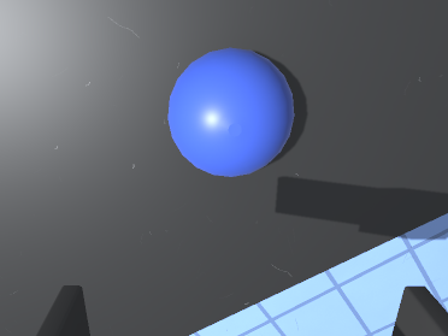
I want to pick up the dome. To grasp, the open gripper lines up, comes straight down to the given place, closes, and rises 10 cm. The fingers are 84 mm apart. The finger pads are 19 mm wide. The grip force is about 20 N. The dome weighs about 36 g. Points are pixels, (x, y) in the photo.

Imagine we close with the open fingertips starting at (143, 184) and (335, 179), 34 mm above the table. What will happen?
The fingers miss it, and close on air.
